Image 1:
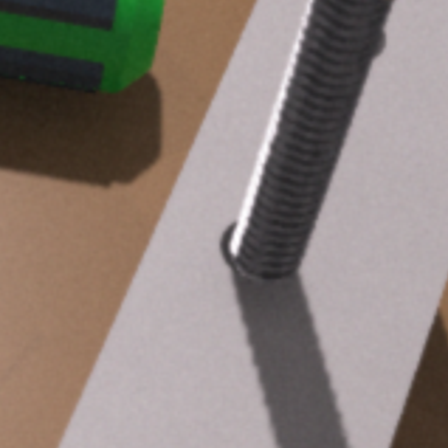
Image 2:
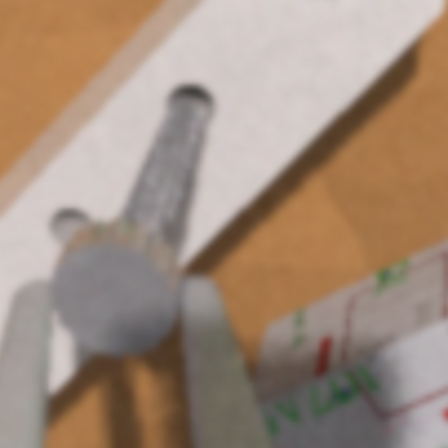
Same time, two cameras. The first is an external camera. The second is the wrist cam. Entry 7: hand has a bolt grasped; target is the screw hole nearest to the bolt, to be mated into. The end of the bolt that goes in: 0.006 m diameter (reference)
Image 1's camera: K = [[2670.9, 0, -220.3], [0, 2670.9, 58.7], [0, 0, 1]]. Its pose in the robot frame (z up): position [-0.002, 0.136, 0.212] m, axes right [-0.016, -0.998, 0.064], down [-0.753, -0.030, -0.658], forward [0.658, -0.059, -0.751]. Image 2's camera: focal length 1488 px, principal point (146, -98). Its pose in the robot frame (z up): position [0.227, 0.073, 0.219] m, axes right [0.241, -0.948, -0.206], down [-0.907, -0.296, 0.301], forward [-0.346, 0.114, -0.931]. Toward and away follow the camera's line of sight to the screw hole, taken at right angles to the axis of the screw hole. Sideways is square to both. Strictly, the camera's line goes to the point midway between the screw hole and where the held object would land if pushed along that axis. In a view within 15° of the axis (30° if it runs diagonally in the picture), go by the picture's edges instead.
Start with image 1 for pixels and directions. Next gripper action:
Shift the bolt 0.6 mm left and 1.6 mm away from the camera. Then guide it straight in.
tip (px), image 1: (265, 258)
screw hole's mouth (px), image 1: (260, 250)
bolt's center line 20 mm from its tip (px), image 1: (317, 103)
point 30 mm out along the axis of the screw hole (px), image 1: (339, 9)
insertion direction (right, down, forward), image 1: [-0.06, 0.66, 0.75]
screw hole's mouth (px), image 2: (191, 106)
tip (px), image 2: (186, 120)
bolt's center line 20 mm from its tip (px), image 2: (157, 190)
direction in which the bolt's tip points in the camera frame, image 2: [0.21, -0.30, 0.93]
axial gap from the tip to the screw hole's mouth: 1.0 mm
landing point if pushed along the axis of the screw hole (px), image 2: (187, 116)
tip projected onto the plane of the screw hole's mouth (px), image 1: (263, 266)
